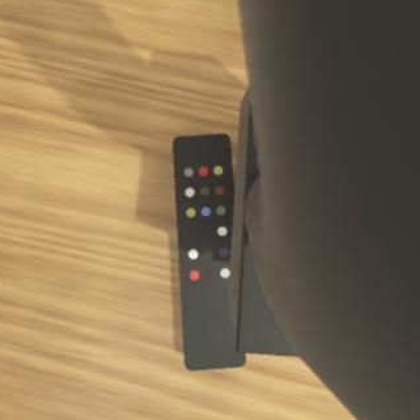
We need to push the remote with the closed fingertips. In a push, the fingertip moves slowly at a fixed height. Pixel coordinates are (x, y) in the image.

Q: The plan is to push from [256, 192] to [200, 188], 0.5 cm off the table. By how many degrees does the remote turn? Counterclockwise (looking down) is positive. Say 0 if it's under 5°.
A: 19
